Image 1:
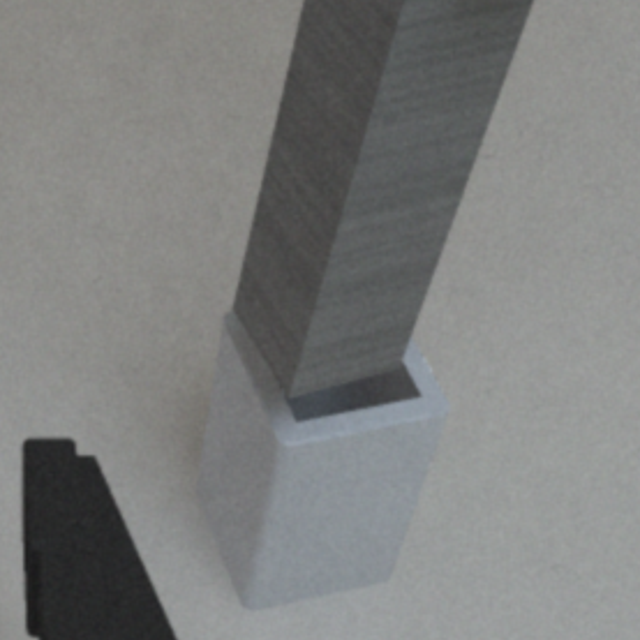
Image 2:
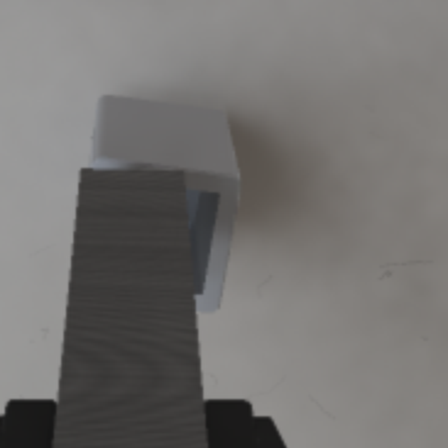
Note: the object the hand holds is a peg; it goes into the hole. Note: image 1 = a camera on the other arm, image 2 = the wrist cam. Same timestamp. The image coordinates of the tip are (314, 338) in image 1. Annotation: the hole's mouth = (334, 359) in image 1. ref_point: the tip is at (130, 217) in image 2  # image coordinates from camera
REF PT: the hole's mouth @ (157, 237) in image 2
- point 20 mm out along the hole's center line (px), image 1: (361, 250)
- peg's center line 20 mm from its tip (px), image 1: (350, 216)
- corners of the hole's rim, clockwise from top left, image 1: (249, 323), (369, 300), (422, 397), (296, 422)
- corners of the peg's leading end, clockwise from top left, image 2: (80, 168), (184, 170), (180, 265), (79, 263)
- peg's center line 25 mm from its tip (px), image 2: (130, 288)
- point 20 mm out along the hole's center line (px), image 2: (159, 284)
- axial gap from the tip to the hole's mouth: 11.6 mm
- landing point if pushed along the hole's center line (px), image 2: (131, 193)
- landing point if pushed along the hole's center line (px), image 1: (300, 398)

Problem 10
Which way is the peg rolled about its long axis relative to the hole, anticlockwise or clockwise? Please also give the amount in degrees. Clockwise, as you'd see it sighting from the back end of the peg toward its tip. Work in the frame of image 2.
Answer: 7° anticlockwise

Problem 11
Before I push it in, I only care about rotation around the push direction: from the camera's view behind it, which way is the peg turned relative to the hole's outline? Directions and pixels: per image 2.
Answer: Counterclockwise

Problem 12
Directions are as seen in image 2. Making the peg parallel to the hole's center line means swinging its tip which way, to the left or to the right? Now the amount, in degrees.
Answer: 0°

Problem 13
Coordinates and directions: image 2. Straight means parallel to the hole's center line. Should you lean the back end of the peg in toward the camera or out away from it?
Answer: toward

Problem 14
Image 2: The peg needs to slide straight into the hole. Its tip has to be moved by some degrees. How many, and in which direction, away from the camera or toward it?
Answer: 3 degrees, away from the camera.

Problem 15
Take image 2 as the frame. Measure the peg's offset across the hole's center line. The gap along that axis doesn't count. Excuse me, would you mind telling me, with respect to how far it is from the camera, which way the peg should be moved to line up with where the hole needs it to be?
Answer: Farther from the camera

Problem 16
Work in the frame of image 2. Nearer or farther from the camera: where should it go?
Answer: farther

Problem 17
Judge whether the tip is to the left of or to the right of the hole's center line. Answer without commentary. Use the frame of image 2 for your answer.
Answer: left

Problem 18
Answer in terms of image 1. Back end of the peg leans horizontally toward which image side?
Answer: Right

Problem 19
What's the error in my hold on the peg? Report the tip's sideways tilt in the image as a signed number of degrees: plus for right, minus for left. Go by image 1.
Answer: -2°
